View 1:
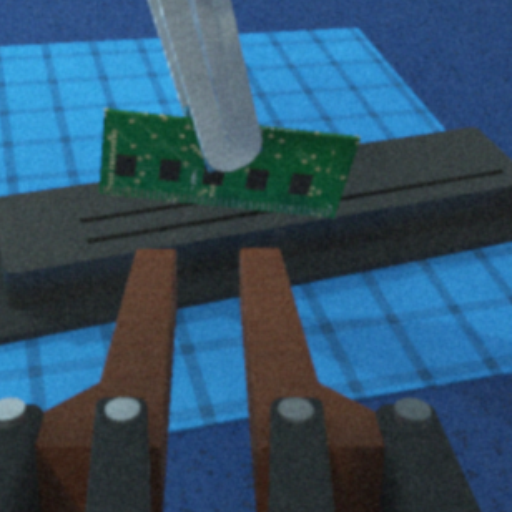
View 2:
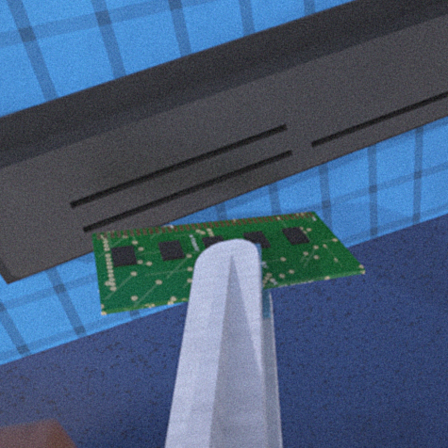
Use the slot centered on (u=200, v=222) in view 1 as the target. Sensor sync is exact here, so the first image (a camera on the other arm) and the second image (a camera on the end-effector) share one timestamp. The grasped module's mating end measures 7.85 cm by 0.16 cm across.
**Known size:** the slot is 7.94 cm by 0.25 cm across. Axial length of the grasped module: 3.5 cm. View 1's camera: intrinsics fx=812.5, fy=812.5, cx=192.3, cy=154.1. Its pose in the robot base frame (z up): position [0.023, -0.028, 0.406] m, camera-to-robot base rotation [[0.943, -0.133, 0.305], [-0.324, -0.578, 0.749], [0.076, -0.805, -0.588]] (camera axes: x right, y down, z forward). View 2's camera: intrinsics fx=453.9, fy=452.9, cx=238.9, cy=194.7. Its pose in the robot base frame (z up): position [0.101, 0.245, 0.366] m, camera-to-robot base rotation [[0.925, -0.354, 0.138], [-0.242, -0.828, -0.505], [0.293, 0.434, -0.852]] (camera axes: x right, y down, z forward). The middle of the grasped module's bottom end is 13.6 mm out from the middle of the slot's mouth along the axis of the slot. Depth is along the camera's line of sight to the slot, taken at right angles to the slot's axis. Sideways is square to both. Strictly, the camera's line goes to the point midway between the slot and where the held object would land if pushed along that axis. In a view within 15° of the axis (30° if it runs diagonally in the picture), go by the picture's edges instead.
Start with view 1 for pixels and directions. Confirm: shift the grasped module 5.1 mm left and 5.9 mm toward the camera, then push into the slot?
Not yet. That move goes the wrong way. Tilt the grasped module's rear end 3 deg left and 4 deg away from the camera, pivoting on its leading end. Turn it 20 deg counterclockwise, as seen from its rear end. Move the grasped module 5.1 mm left and 5.9 mm away from the camera. Then slide it straight in.

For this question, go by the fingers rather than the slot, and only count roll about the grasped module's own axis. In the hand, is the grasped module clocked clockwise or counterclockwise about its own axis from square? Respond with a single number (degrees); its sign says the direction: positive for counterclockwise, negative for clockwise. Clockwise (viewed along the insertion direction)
-20
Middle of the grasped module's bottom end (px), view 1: [217, 204]
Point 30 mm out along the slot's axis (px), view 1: [207, 152]
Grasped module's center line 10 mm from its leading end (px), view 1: [221, 182]
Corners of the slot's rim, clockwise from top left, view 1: [89, 238], [299, 203], [302, 207], [90, 243]
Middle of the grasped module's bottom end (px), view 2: [212, 222]
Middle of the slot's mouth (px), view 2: [191, 190]
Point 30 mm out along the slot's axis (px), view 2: [211, 232]
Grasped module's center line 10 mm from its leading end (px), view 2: [220, 239]
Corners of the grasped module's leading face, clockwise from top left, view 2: [97, 232], [309, 211], [308, 214], [97, 236]
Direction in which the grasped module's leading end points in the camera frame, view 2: [-0.33, -0.50, 0.80]
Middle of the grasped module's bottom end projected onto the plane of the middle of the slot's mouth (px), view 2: [203, 204]
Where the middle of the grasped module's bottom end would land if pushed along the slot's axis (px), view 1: [213, 235]

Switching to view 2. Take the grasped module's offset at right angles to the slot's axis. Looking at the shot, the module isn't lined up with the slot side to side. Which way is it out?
Right

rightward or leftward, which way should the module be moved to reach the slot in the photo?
leftward
